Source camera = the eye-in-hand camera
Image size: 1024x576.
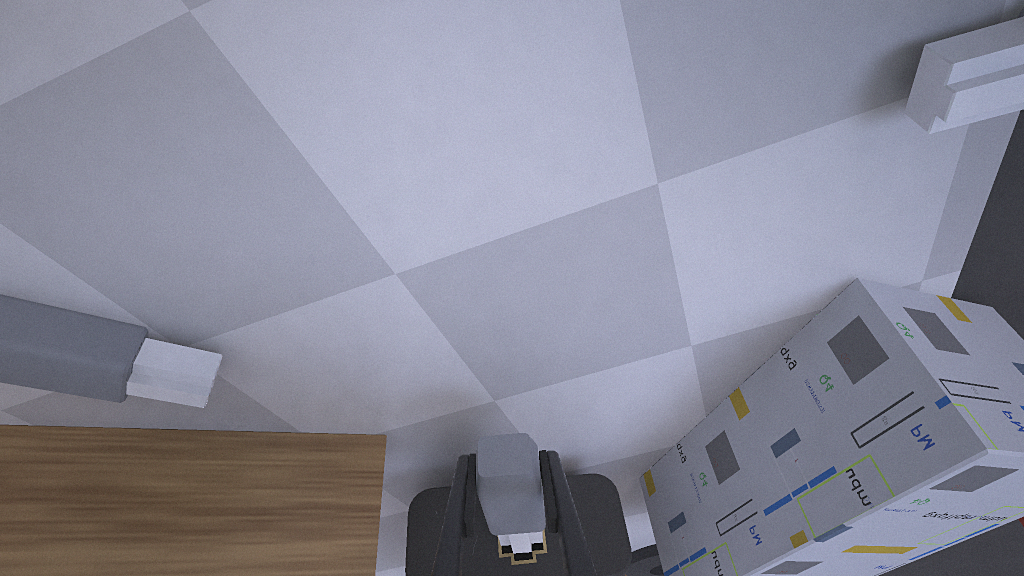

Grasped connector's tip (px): (521, 532)
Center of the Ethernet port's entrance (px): (521, 539)
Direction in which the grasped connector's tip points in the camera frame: [0.09, 0.69, 0.72]
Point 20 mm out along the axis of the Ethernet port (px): (521, 512)
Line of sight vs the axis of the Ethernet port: 18.3 degrees
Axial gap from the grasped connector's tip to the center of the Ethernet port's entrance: 6 mm
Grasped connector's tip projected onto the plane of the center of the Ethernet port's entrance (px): (521, 539)
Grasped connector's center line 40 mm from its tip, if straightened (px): (521, 467)
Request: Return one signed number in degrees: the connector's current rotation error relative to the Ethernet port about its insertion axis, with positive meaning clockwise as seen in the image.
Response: 2.5
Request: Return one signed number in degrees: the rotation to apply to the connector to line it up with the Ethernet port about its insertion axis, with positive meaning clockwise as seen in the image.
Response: -2.5
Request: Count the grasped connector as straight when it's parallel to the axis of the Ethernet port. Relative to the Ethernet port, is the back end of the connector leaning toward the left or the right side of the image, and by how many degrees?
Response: Toward the left side, 4.5 degrees
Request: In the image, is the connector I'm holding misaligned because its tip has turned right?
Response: Yes
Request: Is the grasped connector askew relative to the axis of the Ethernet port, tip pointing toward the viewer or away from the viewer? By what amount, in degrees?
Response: Toward, 0.3 degrees
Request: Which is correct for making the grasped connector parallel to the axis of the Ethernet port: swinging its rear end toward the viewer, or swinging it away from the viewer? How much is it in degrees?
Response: Toward, 0.3 degrees
